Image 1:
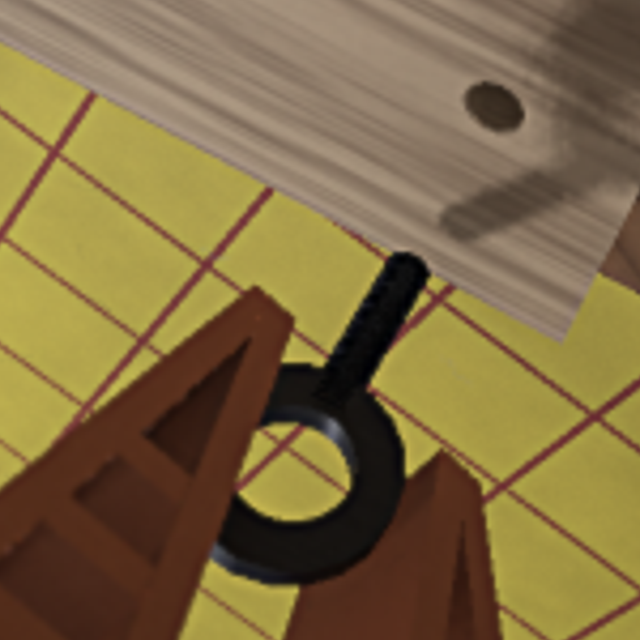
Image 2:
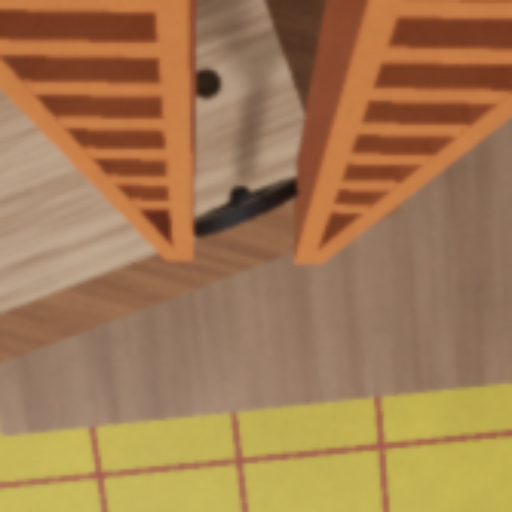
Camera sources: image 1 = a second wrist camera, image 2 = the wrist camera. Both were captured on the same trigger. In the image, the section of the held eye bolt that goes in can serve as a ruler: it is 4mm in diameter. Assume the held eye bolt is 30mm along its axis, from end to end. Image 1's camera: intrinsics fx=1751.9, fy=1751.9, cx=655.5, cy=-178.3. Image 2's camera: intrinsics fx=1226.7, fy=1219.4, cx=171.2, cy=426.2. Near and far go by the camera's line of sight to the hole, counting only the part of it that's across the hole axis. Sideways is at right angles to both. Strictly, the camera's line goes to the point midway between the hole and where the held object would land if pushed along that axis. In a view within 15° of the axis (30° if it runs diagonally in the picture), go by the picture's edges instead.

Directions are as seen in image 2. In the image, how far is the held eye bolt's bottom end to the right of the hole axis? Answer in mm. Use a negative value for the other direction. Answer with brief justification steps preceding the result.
Tip at (240, 197), hole at (206, 83)
Gap along the axis ≈ 3.4 mm
Pushed straight in, it lands at (240, 194)
Its miss has a component of 35.2 px to the right
Scale that way ≈ 6.13 px/mm
Offset = 35.2 / 6.13 = 5.7 mm
So: 5.7
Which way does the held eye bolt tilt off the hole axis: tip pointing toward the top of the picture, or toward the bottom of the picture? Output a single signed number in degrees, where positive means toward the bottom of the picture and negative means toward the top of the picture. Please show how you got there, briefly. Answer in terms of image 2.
Tip at (240, 197)
20 mm back along its center line: (244, 207)
If it were straight, that would be at (243, 215)
The difference has a component of 8.0 px toward the top of the picture
At about 6.79 px/mm, that's 8.0 / 6.79 = 1.2 mm
Its tail end leans asin(1.2 / 20) = 3° that way, so its tip points toward the bottom of the picture
So: 3
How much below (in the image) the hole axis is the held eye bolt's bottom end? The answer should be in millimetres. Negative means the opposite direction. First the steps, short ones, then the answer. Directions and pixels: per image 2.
Tip at (240, 197), hole at (206, 83)
Gap along the axis ≈ 3.4 mm
Pushed straight in, it lands at (240, 194)
Its miss has a component of 110.5 px toward the bottom of the picture
Scale that way ≈ 6.23 px/mm
Offset = 110.5 / 6.23 = 17.7 mm
So: 17.7
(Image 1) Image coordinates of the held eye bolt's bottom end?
(409, 267)
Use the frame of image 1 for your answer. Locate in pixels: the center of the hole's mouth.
(494, 108)
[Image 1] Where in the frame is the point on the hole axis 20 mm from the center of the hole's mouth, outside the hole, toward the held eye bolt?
(376, 294)
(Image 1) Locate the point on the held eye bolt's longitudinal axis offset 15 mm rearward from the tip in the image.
(328, 404)
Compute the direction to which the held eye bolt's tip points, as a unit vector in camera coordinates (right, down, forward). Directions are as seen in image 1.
[0.30, -0.50, 0.82]
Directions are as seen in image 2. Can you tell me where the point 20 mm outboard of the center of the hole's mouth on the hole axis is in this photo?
(205, 90)
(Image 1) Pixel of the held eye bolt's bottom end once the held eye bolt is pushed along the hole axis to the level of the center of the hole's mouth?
(427, 238)
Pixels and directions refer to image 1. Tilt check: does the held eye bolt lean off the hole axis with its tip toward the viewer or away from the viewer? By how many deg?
3 deg away
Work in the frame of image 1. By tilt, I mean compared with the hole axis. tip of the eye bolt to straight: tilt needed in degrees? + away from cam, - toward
-3°
